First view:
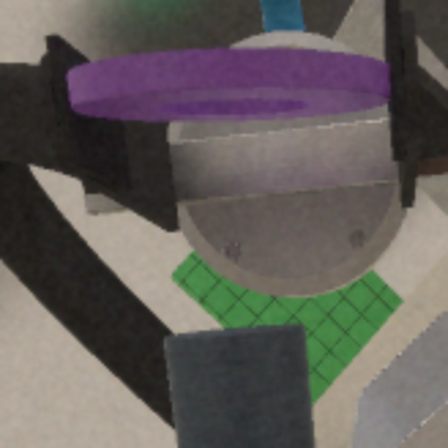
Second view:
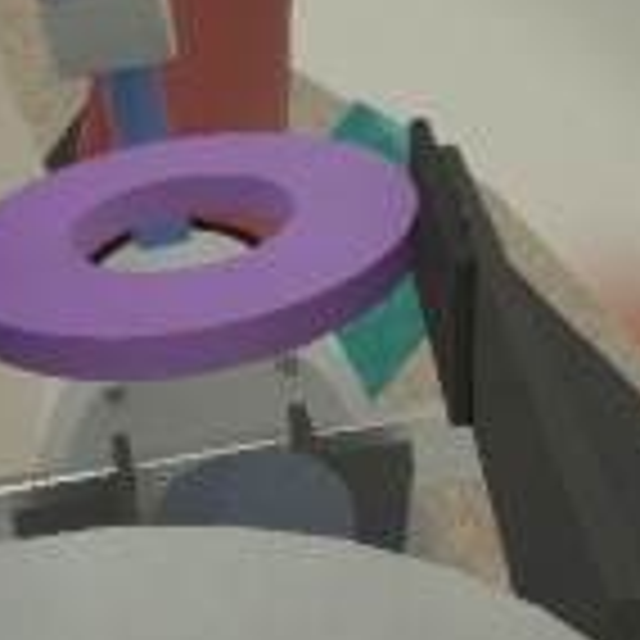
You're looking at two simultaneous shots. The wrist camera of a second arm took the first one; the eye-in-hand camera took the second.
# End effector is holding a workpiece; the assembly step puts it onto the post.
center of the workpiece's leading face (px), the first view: [234, 107]
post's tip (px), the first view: [234, 330]
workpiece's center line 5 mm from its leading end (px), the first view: [232, 75]
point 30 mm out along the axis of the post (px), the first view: [216, 158]
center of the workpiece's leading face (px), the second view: [189, 259]
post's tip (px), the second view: [251, 514]
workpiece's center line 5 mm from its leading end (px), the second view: [183, 219]
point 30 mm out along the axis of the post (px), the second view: [231, 314]
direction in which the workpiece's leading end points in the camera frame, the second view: [0.12, 0.94, 0.32]
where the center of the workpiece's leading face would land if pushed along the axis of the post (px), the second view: [218, 516]
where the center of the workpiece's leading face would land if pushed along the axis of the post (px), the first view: [257, 329]
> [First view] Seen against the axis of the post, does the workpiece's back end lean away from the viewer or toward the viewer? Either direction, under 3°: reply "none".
toward
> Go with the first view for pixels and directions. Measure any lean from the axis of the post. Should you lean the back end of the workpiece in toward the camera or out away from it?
away
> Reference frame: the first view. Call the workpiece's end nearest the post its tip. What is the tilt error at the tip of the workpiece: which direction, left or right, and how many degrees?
Left, 1.7°
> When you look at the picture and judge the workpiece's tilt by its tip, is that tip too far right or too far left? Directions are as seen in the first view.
The tip is too far left.
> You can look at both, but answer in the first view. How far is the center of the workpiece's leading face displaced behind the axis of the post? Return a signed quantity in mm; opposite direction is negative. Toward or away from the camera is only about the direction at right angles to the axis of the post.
-1
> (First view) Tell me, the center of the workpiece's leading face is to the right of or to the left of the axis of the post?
right
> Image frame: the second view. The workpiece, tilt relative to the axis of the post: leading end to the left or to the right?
right
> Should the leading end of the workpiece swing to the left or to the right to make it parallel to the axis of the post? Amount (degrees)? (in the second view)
2.3° left
